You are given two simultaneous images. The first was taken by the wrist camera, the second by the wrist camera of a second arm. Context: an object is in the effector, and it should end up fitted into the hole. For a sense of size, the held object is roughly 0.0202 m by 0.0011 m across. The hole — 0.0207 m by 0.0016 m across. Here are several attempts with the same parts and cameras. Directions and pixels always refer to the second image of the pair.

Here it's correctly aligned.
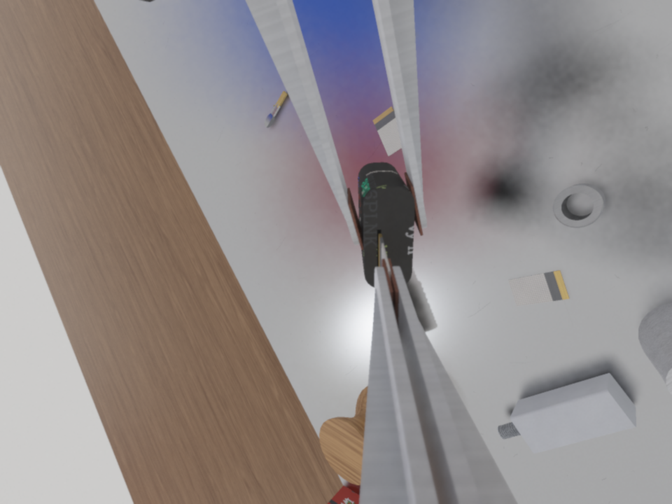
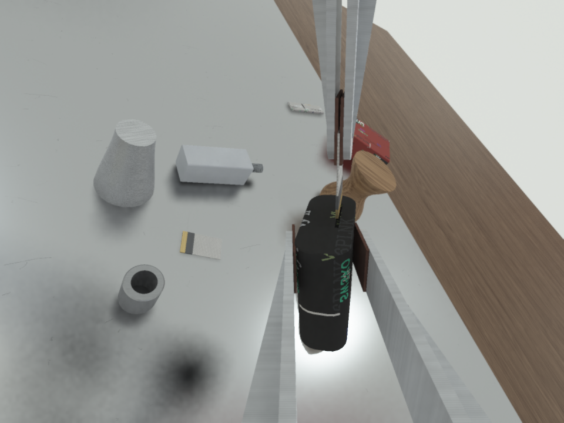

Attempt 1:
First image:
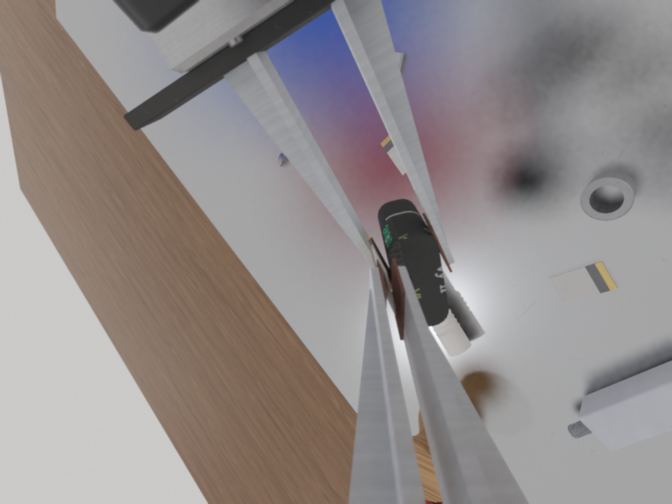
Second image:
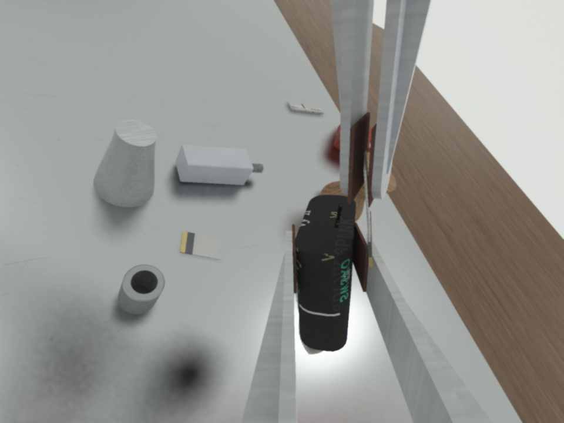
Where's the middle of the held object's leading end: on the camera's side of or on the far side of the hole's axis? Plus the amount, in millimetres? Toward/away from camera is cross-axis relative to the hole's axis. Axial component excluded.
camera's side, 23.8 mm

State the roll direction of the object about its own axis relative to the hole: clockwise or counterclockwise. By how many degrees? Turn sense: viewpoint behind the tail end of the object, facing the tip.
counterclockwise, 1°

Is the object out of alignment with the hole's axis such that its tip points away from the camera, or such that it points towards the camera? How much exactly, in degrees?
0°
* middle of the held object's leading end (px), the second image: [370, 248]
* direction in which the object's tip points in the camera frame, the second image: [0.18, 0.87, 0.46]
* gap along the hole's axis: 0.2 mm

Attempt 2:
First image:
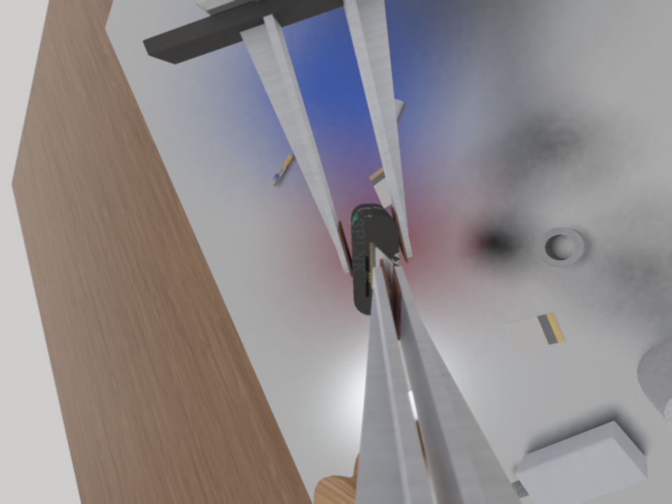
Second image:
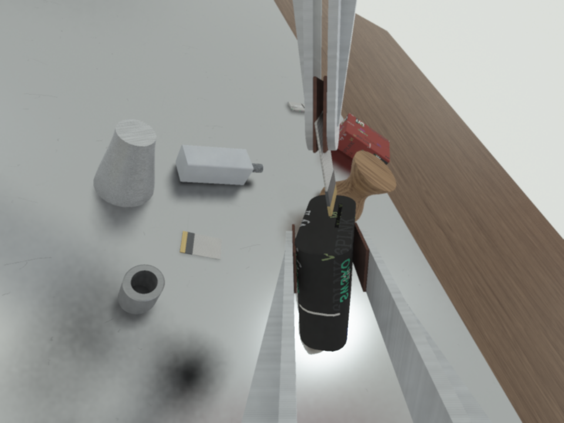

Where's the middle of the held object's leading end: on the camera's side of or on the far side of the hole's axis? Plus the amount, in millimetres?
camera's side, 8.8 mm

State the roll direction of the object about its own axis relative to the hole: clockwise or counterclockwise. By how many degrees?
0°

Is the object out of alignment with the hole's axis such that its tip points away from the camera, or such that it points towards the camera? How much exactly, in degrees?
towards, 1°
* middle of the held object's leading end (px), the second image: [333, 203]
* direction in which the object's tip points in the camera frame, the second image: [0.21, 0.87, 0.44]
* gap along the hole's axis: 10.2 mm
